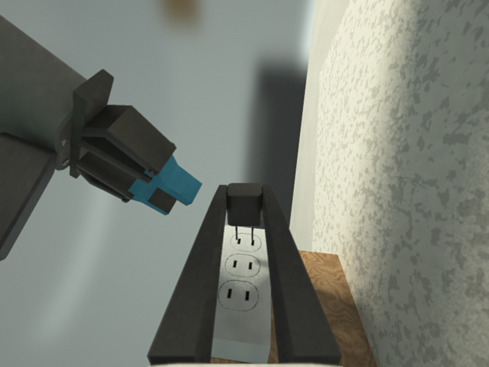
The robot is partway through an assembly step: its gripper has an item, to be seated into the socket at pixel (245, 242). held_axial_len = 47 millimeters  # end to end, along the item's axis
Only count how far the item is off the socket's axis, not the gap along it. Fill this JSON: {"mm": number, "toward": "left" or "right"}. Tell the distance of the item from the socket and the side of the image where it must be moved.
{"mm": 1.5, "toward": "right"}

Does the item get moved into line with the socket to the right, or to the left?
right

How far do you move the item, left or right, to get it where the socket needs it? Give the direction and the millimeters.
1.5 mm right

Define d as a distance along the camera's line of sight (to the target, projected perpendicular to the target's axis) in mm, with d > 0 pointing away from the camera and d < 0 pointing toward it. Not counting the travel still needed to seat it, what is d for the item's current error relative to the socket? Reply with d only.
-14.6

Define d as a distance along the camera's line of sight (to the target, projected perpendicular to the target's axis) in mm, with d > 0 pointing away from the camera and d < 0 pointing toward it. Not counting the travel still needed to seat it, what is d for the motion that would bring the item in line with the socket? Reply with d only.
14.6

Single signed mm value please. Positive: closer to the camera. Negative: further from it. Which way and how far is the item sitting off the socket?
14.6

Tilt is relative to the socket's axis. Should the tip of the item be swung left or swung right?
It should be swung left.

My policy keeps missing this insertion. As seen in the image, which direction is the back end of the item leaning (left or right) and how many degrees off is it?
Left, 3 degrees

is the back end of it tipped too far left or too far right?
left
